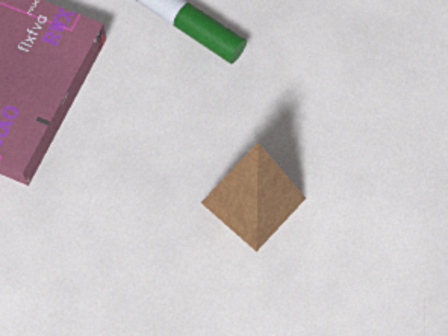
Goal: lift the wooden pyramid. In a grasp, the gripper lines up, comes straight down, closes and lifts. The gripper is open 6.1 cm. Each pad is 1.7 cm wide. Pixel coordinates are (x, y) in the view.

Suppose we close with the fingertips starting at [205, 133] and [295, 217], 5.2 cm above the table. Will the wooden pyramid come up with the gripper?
Yes
